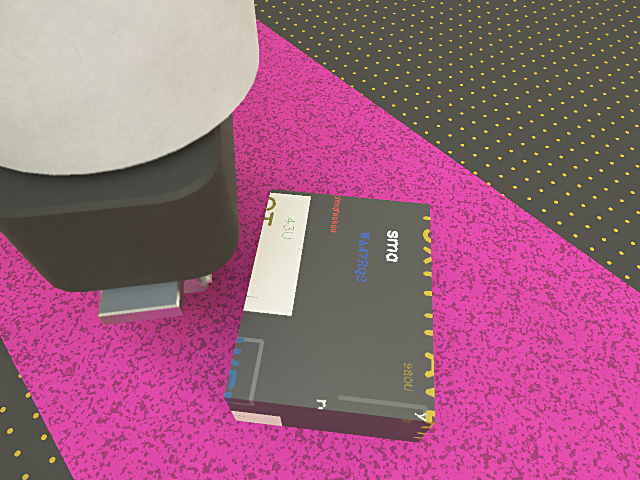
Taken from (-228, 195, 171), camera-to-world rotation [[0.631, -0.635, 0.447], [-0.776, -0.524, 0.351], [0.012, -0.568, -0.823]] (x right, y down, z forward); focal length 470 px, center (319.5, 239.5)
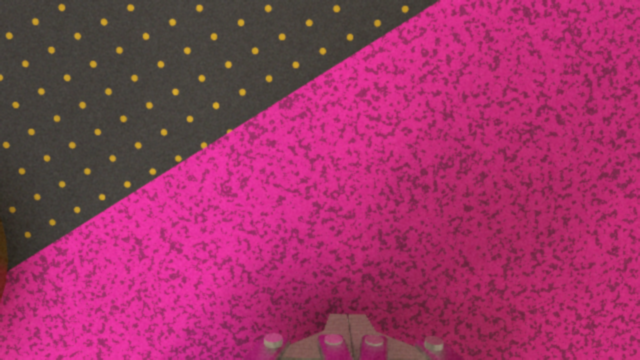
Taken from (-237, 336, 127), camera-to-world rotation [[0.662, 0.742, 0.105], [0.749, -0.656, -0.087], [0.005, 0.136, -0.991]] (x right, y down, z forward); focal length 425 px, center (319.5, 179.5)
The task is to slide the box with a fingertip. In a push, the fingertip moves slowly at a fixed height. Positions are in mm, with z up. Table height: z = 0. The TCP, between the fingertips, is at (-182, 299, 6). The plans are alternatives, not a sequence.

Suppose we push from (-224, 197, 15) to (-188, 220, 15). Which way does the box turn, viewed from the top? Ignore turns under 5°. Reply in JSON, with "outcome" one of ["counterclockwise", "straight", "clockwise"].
{"outcome": "straight"}

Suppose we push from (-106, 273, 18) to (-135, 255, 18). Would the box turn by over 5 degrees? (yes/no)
no

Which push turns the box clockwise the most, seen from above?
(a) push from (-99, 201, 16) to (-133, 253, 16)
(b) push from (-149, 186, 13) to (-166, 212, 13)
(b)

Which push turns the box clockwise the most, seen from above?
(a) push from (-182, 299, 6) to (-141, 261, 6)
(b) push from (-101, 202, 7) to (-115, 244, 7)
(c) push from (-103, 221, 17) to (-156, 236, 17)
(a)
